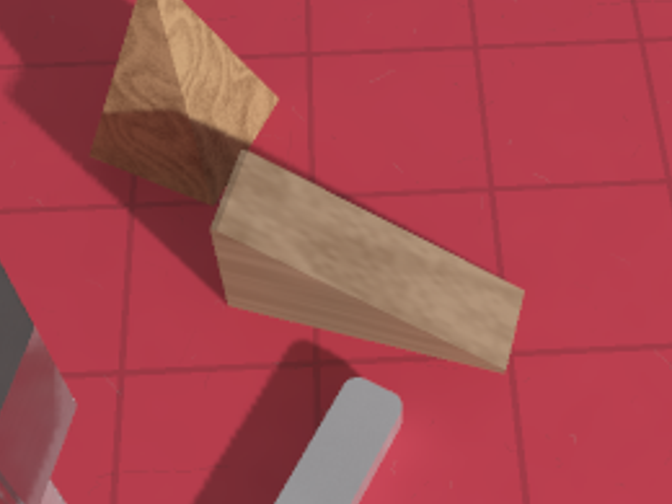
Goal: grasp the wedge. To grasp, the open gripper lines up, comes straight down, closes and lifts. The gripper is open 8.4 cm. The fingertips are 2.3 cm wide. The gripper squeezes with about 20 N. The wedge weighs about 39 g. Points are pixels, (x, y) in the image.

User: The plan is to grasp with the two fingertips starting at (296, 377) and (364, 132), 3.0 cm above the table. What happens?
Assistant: It's held firmly, and lifts cleanly.
